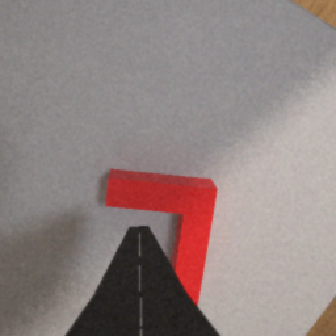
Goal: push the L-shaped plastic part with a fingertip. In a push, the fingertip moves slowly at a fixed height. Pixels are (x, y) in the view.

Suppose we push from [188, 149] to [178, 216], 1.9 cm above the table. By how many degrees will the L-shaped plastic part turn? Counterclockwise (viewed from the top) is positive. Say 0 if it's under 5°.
0
